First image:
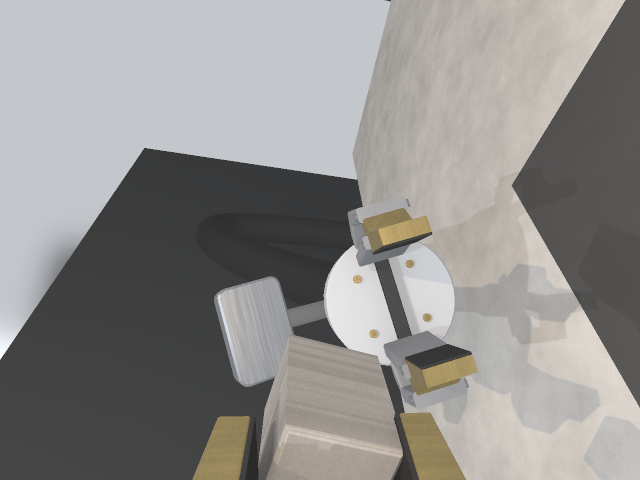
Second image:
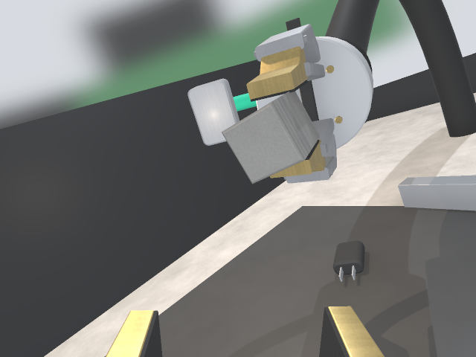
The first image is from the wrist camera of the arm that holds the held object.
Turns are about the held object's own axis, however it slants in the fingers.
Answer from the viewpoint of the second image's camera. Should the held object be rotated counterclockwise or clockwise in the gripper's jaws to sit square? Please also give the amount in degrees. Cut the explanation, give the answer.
17.3 degrees clockwise

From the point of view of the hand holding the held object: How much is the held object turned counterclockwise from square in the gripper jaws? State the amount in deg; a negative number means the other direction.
-17.3

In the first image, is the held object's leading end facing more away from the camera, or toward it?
away

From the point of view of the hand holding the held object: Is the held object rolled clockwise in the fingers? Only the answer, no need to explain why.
yes
